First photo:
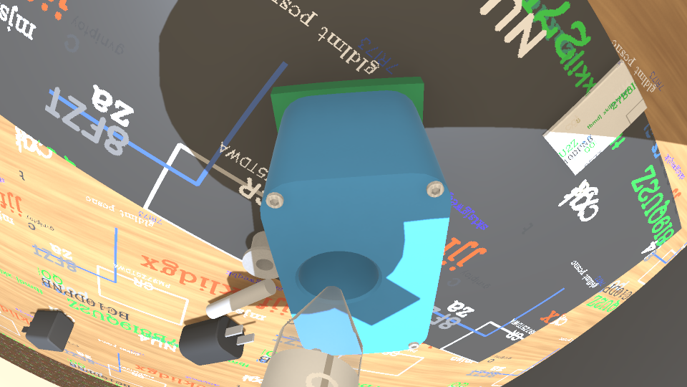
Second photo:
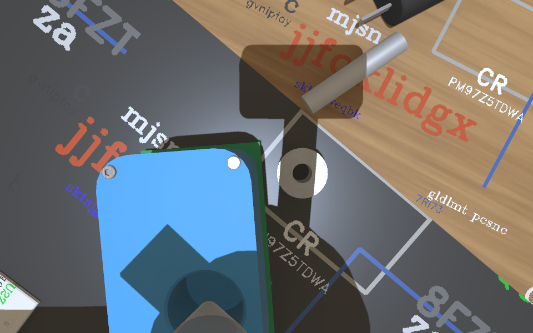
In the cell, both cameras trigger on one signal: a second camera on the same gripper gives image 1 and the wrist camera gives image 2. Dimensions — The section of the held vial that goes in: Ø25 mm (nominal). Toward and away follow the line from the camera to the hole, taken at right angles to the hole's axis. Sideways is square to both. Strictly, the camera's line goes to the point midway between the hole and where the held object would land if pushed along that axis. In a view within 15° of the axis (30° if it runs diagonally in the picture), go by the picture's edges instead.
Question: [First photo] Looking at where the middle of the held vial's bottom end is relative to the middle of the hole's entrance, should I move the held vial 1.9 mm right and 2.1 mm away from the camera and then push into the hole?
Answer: Not yet. That move goes the wrong way. Swing the held vial's back end 10 degrees right and 9 degrees away from the camera, pivoting on its leading end. Move the held vial 1.9 mm right and 2.1 mm towards the camera. Then guide it straight in.
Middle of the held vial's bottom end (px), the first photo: [333, 292]
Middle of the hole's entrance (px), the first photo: [338, 280]
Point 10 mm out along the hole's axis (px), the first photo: [339, 304]
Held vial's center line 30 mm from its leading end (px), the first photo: [315, 365]
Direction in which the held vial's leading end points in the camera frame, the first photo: [0.14, -0.49, 0.86]
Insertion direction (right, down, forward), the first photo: [-0.02, -0.63, 0.78]
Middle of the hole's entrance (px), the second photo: [204, 310]
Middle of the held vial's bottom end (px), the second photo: [208, 309]
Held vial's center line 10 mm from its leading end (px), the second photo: [208, 327]
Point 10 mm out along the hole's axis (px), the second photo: [199, 324]
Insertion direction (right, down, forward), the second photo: [0.01, -0.04, 1.00]
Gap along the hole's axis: 3.6 mm
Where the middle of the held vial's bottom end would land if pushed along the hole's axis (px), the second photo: [210, 304]
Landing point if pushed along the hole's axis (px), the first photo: [333, 284]
